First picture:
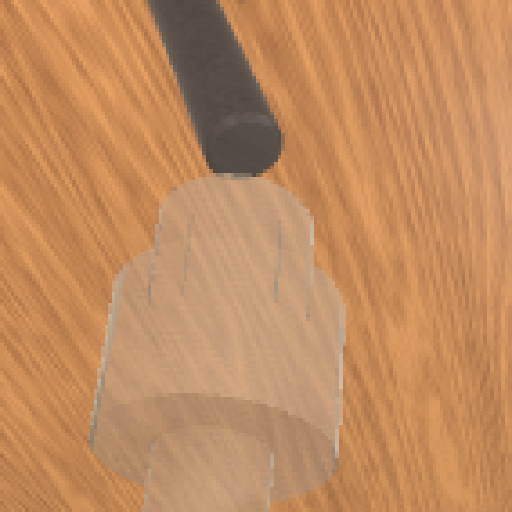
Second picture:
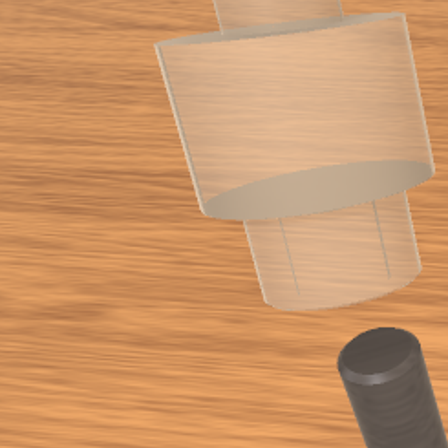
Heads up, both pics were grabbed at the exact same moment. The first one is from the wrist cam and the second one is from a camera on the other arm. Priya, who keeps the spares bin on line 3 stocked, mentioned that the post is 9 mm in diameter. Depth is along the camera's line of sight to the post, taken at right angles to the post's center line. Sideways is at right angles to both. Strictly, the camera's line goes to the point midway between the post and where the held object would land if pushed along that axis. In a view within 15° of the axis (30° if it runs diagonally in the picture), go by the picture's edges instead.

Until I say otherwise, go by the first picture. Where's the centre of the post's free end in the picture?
(245, 151)
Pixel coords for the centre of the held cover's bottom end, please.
(236, 222)
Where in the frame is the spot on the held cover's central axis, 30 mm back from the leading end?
(209, 480)
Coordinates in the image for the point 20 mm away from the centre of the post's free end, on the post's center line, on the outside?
(291, 272)
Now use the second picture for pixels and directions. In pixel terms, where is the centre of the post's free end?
(377, 350)
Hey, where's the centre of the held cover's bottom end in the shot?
(344, 283)
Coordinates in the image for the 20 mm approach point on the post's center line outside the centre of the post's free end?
(329, 201)
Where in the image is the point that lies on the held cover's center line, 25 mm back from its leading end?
(289, 50)
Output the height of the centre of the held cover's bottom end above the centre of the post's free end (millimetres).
6.1 mm
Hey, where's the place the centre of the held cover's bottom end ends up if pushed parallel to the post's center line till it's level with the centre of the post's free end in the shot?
(358, 324)
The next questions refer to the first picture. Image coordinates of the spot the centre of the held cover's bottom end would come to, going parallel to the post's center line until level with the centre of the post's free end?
(224, 188)
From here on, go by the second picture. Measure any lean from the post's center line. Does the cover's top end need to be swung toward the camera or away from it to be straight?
The top end needs to be swung toward the camera.
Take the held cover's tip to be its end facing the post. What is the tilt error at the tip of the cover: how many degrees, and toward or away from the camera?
20° toward the camera
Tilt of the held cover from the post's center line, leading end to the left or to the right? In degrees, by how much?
Left, 5 degrees
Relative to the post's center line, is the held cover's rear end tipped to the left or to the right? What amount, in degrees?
Right, 5 degrees
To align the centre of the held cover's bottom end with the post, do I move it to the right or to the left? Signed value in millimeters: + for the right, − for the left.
1.1
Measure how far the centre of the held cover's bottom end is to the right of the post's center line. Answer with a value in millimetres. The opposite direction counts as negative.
-1.1
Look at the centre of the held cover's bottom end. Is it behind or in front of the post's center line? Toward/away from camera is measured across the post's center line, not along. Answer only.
Behind
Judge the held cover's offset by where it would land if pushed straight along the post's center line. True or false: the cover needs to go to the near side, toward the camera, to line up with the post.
True
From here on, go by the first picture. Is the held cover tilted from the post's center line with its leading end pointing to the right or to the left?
Right
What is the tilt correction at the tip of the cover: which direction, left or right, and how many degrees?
Left, 19°
